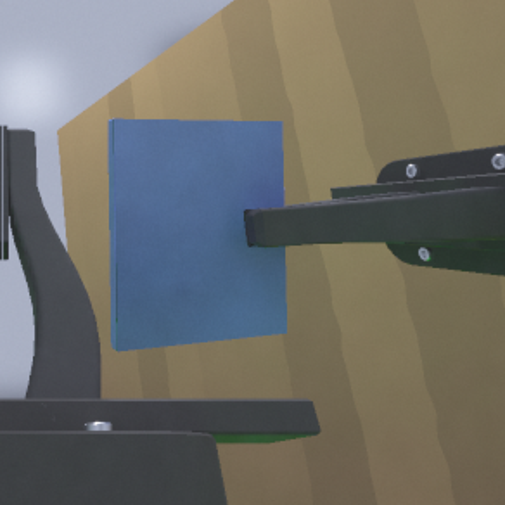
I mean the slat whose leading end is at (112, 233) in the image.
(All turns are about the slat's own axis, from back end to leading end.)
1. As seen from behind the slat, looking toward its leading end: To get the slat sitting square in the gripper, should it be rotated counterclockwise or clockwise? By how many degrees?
Clockwise, 5.2 degrees
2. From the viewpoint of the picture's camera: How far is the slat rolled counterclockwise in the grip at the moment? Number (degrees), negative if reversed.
-5.2
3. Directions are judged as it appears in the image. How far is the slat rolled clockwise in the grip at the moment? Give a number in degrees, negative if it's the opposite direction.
+5.2
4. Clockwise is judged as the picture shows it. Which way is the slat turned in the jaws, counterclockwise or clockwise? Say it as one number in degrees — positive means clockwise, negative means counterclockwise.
+5.2
